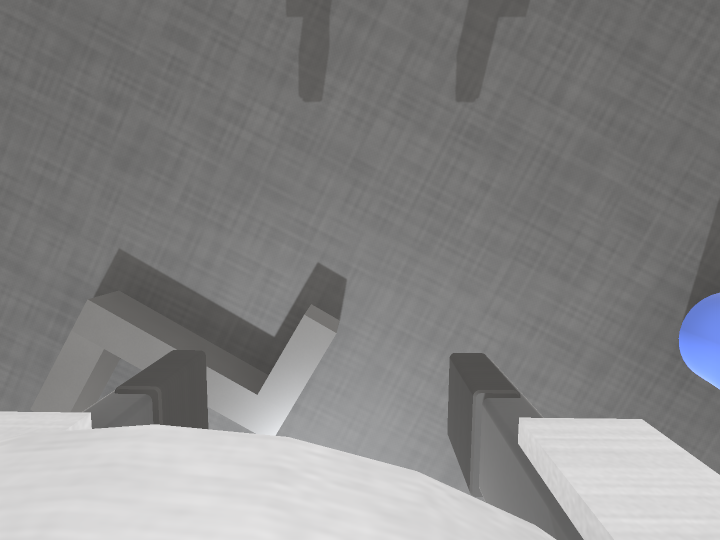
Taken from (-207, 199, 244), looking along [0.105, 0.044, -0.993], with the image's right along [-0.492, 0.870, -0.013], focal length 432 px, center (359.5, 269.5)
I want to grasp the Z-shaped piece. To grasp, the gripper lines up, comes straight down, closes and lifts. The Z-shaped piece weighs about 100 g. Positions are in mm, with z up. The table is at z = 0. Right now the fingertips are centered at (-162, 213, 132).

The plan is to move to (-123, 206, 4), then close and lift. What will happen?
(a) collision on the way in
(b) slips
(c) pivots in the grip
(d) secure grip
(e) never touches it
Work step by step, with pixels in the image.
Open fingertips: (247, 354) and (361, 355)
Their height above the table: 4 mm
Way in: a finger hits the Z-shaped piece at (217, 372).
Answer: a

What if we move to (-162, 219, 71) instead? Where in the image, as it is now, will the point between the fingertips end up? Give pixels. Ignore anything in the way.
(353, 341)

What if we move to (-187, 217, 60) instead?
(379, 281)

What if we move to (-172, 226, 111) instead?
(384, 360)

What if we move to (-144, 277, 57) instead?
(447, 428)

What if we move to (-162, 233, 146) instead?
(394, 457)

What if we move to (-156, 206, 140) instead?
(287, 410)
